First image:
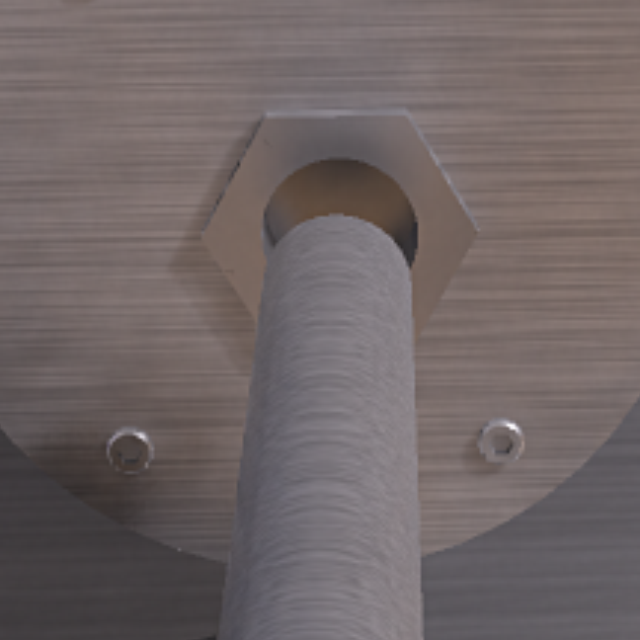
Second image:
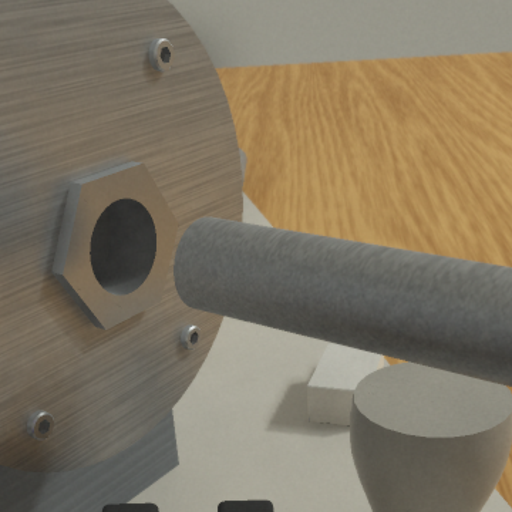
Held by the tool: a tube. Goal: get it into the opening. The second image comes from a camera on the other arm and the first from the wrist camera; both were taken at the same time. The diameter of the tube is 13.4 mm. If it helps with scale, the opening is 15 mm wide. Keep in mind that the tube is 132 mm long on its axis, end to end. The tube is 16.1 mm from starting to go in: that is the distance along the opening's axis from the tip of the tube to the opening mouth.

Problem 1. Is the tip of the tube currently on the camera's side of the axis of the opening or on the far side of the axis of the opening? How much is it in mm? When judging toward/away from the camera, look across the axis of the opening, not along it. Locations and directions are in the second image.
0 mm
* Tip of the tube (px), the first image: (337, 287)
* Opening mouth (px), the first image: (339, 235)
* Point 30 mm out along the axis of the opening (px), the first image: (336, 339)
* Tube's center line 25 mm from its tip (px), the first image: (332, 383)
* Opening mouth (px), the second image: (124, 247)
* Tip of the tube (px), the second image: (203, 263)
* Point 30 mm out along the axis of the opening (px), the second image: (281, 280)
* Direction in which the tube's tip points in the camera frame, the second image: [-0.80, -0.29, 0.52]
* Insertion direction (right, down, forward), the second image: [-0.80, -0.29, 0.52]
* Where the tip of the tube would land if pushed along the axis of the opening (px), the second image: (124, 247)
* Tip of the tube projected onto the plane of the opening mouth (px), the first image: (339, 234)

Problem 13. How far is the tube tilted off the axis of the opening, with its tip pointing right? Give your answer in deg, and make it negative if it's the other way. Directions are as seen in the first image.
0

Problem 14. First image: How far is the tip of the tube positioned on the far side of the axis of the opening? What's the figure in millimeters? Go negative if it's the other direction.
0

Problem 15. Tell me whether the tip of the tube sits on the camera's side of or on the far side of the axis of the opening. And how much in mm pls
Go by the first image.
0 mm
